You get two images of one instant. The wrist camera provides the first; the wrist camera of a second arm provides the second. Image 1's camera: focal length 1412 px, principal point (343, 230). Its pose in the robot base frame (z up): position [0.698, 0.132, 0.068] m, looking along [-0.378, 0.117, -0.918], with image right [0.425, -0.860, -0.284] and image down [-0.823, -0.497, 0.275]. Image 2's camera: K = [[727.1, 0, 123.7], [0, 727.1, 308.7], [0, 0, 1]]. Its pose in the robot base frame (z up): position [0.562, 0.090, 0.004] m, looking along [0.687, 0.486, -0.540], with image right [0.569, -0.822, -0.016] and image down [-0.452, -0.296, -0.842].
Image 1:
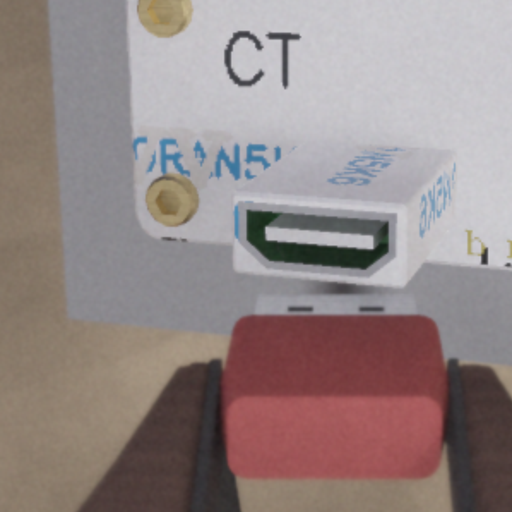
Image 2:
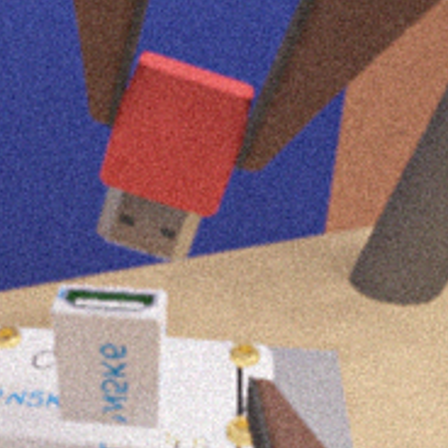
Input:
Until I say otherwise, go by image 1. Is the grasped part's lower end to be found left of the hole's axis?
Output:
no
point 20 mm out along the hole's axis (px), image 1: (246, 306)
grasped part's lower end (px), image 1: (336, 317)
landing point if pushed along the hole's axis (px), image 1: (372, 276)
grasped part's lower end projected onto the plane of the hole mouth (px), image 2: (141, 312)
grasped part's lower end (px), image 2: (140, 244)
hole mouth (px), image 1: (316, 240)

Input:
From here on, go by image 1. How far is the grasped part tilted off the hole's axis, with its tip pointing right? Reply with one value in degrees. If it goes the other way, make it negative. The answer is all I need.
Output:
-16.5

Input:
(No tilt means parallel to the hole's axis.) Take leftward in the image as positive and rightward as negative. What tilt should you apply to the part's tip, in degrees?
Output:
-16.5°
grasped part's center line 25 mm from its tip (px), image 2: (193, 85)
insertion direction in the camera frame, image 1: [0.28, -0.28, 0.92]
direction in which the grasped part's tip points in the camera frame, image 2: [-0.27, 0.80, 0.54]

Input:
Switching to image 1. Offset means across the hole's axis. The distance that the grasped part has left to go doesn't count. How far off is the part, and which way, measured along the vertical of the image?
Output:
3.2 mm toward the bottom
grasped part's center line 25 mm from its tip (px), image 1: (334, 430)
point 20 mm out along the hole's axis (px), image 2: (105, 186)
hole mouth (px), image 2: (109, 300)
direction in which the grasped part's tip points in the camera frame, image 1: [0.00, -0.27, 0.96]
